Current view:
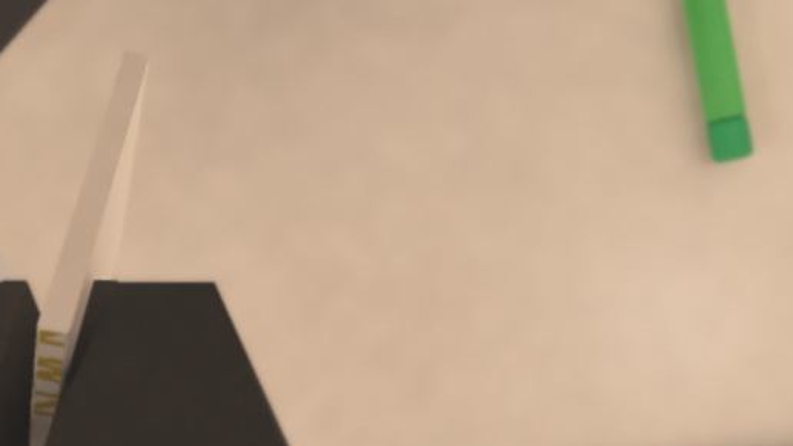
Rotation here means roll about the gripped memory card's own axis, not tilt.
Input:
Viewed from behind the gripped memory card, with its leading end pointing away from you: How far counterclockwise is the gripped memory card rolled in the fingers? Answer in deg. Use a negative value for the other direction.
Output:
-18

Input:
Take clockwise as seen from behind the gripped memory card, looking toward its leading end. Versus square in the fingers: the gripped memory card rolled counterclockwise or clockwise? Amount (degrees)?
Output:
18 deg clockwise

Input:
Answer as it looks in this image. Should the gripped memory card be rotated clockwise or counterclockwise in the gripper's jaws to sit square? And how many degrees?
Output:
18 deg counterclockwise
